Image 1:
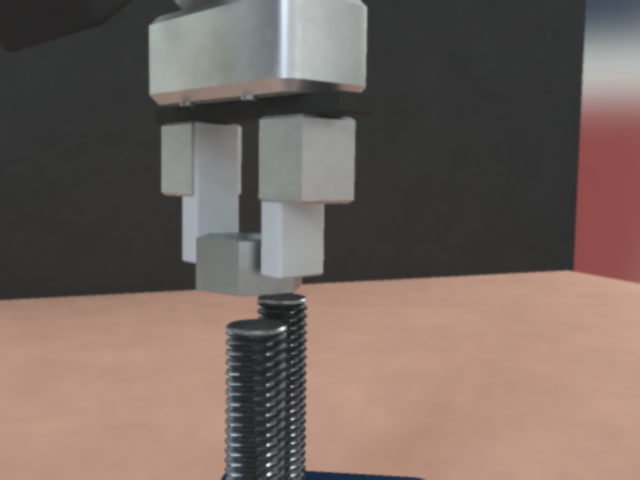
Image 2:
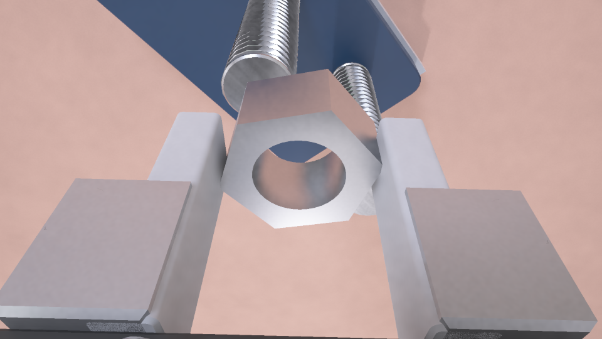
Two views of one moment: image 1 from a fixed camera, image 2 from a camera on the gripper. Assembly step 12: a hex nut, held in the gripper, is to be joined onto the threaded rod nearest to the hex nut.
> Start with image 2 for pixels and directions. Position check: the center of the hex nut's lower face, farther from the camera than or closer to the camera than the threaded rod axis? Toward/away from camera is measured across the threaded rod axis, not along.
farther
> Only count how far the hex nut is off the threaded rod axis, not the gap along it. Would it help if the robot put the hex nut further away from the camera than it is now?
No
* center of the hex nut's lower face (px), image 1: (250, 287)
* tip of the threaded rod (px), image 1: (256, 324)
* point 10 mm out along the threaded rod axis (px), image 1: (256, 293)
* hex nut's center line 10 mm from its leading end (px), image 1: (250, 257)
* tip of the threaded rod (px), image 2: (258, 89)
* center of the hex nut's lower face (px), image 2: (300, 131)
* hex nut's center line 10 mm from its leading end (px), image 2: (299, 157)
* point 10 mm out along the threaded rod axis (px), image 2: (254, 110)
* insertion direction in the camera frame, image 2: [0.01, -0.67, 0.74]
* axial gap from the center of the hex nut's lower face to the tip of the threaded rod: 9.9 mm
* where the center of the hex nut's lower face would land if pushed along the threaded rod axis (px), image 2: (300, 110)
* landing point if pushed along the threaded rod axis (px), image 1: (250, 316)
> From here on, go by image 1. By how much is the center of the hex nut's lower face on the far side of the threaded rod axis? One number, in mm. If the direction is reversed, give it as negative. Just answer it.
12.7
